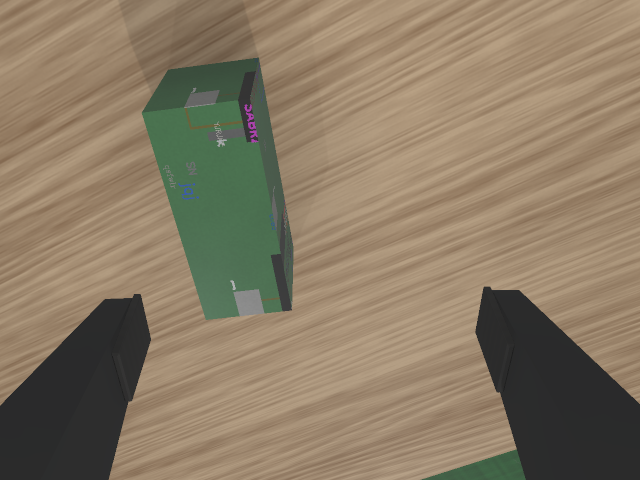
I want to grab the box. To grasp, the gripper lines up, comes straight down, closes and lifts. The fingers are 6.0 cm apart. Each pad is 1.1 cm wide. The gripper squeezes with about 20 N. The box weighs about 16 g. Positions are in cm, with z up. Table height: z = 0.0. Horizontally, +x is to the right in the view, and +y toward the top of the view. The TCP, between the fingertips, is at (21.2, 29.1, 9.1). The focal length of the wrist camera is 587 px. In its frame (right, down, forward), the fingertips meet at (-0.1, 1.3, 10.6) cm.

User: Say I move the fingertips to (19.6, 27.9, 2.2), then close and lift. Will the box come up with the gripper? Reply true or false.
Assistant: true

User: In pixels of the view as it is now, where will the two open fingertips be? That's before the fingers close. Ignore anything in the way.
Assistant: (151, 187) and (359, 183)
